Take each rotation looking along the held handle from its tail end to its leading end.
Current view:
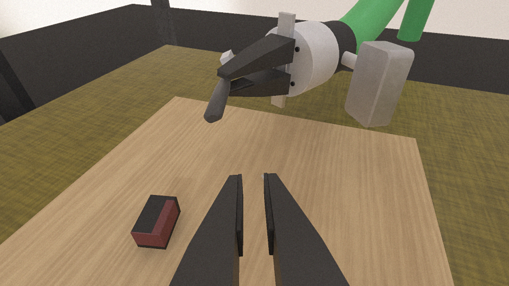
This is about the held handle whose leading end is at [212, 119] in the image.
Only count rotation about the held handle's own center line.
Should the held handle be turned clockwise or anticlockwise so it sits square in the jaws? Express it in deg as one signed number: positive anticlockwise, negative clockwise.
+26
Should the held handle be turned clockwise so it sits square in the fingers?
No
